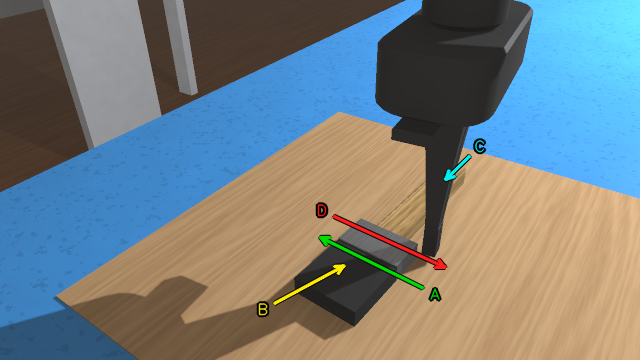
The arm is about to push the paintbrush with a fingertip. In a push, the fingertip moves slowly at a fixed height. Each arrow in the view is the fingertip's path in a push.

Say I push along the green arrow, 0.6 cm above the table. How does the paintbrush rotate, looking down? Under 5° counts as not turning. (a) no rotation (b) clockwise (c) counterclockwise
b

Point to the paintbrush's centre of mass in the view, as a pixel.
(388, 237)
